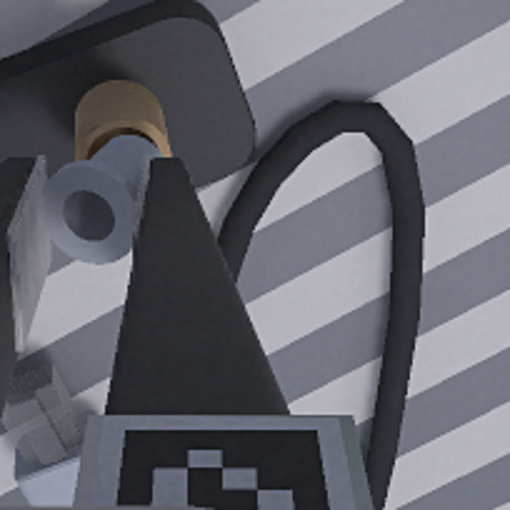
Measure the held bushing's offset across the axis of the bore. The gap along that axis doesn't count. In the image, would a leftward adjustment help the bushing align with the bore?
Yes
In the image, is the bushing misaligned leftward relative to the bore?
No
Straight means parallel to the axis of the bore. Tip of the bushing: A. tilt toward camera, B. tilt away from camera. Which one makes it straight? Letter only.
A
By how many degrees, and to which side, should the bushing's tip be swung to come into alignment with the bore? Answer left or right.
24 degrees, left
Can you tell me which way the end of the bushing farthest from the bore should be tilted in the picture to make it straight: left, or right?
Right
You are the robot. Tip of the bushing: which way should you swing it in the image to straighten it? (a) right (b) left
b
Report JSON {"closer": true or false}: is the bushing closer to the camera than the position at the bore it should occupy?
{"closer": true}
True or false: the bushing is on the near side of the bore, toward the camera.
True
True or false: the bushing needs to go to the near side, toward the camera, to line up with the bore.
False
